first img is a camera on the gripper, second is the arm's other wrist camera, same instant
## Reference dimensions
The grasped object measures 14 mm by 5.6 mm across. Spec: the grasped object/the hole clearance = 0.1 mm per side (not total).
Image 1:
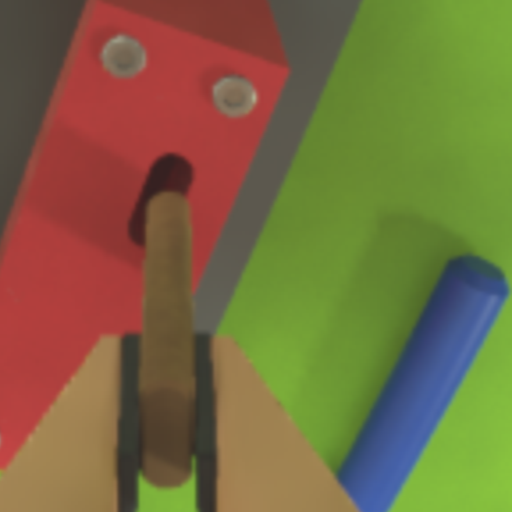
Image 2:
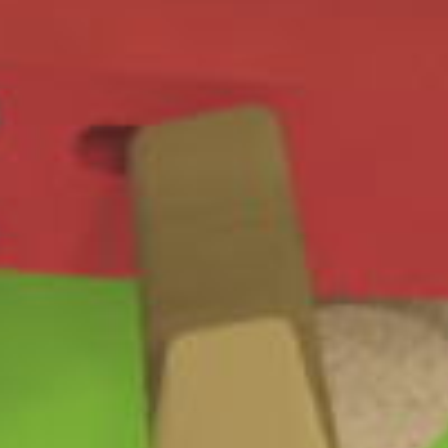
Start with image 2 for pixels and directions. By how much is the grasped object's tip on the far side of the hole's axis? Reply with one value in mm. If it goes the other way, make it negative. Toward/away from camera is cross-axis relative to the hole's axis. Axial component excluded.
-1.9
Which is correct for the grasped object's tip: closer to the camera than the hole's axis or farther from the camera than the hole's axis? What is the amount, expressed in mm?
1.9 mm closer
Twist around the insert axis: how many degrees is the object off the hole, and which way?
20°, counterclockwise
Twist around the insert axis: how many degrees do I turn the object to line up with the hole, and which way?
20°, clockwise
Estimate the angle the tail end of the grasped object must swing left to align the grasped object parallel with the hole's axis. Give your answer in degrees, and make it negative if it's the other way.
2
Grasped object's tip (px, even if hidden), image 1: (169, 237)
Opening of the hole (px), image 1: (160, 201)
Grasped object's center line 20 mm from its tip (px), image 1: (168, 315)
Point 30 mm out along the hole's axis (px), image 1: (159, 314)
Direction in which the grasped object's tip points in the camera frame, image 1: [0.01, -0.33, 0.94]
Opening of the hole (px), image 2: (150, 152)
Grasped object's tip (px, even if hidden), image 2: (202, 134)
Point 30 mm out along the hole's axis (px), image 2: (162, 404)
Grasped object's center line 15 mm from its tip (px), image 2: (217, 250)
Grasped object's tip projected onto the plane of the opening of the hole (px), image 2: (201, 132)
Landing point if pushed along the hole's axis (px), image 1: (169, 236)
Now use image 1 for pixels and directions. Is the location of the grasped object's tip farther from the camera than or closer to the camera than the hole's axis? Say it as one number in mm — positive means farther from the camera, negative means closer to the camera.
5.0
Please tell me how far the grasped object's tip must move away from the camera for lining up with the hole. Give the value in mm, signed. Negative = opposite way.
-5.0
